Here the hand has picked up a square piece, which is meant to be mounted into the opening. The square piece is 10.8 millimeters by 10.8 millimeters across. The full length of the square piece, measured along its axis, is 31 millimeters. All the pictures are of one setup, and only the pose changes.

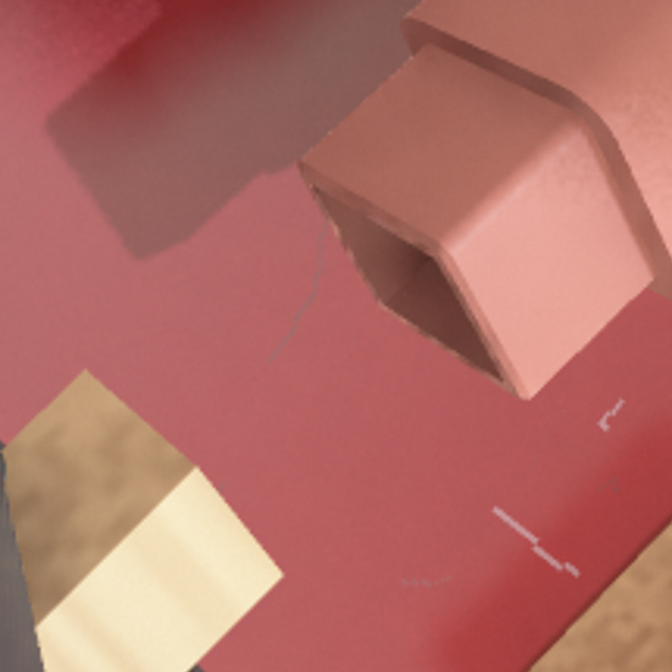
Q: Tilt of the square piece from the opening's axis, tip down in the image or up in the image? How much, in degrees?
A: up, 1.4 degrees

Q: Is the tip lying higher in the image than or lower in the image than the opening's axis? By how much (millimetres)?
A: higher, 0.9 mm
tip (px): (183, 471)
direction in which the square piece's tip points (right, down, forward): [0.72, -0.68, 0.14]

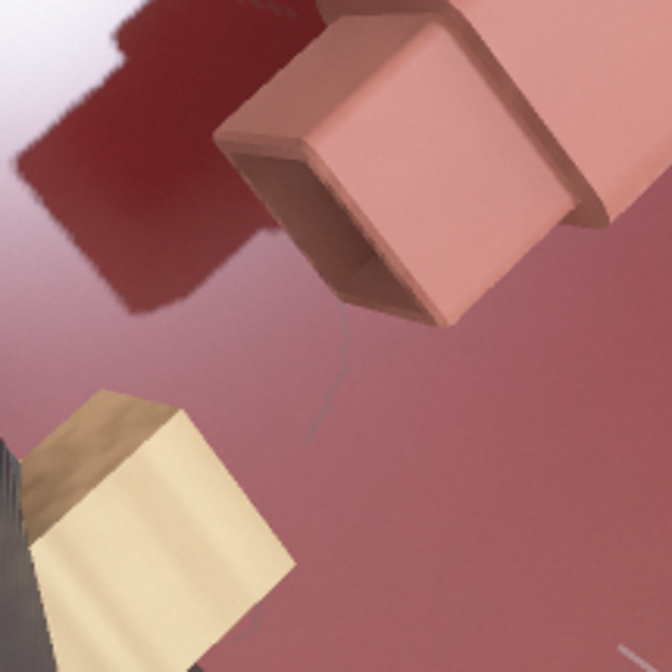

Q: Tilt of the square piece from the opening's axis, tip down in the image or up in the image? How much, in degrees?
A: down, 0.8 degrees

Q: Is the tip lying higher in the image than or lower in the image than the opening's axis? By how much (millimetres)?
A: lower, 5.0 mm
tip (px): (195, 473)
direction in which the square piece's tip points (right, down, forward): [0.74, -0.61, 0.29]

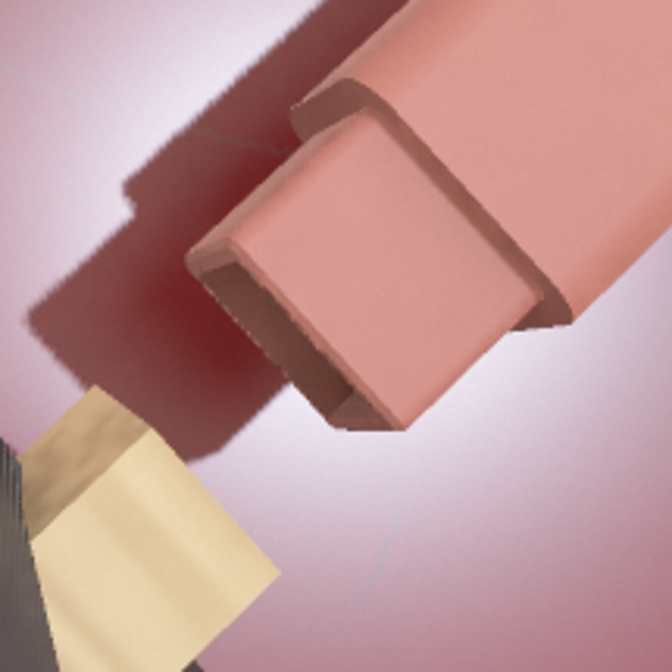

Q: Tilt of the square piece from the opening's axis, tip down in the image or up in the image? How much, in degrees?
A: up, 0.1 degrees

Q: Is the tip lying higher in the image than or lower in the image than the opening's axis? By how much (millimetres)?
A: lower, 1.5 mm
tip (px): (184, 475)
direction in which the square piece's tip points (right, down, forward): [0.73, -0.67, 0.12]
